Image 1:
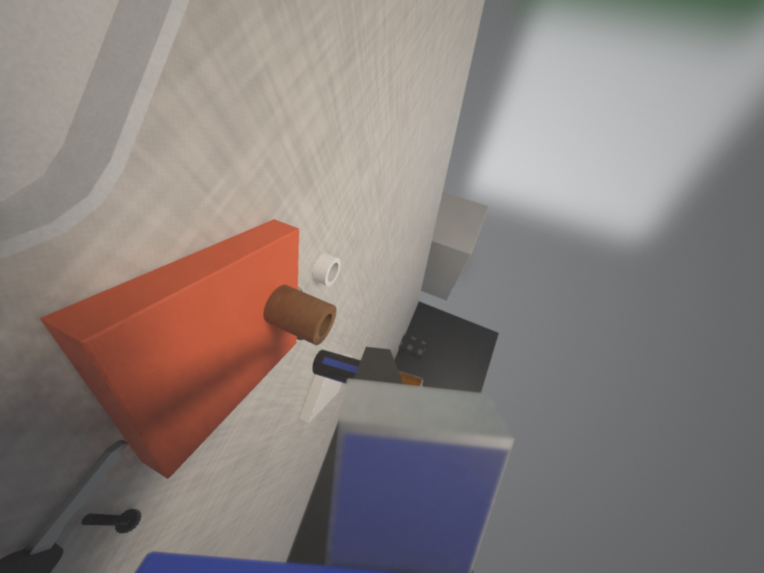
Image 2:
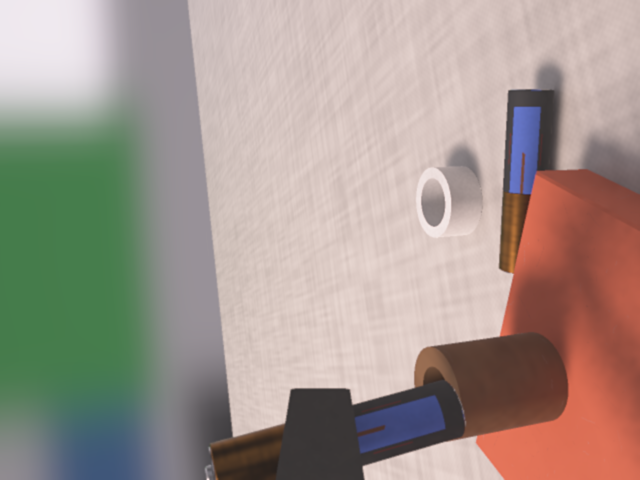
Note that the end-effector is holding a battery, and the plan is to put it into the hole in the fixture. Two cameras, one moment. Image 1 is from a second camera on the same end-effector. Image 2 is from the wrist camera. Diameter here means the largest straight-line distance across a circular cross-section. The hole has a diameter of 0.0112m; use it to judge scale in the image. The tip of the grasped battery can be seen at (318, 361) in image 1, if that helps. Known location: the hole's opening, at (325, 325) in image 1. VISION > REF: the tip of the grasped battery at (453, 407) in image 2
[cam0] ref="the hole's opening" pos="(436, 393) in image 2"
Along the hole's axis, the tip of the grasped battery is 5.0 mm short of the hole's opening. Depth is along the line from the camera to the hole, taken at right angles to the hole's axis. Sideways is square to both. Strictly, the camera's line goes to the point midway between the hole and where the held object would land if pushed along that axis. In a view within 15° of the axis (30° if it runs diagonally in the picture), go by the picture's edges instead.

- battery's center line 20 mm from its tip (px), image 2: (349, 437)
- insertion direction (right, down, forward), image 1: [-0.91, -0.36, 0.20]
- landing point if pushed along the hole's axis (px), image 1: (308, 356)
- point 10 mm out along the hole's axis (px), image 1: (345, 333)
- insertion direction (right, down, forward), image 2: [0.94, -0.07, 0.33]
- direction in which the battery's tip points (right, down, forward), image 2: [0.96, -0.20, 0.22]
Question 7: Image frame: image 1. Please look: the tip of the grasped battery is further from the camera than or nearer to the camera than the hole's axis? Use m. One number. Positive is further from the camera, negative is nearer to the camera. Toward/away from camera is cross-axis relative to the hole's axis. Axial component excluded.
-0.002
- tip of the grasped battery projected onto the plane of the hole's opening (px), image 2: (476, 403)
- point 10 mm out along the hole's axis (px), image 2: (392, 401)
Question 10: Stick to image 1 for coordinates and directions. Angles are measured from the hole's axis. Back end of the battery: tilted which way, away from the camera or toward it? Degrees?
Toward the camera, 6°
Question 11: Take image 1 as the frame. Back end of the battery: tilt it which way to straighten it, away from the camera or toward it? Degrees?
Away from the camera, 6°
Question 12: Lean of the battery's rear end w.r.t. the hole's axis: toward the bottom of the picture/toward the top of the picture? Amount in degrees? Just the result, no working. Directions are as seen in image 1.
8 degrees up
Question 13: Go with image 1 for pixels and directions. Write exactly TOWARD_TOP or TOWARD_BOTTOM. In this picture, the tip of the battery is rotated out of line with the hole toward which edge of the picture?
TOWARD_BOTTOM
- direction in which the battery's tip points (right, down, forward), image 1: [-0.95, -0.20, 0.25]
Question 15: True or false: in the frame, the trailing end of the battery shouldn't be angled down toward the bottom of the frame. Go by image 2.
True
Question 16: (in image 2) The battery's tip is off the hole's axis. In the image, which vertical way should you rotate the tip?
Down
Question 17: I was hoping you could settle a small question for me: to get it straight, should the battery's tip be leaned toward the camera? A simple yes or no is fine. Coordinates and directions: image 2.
No
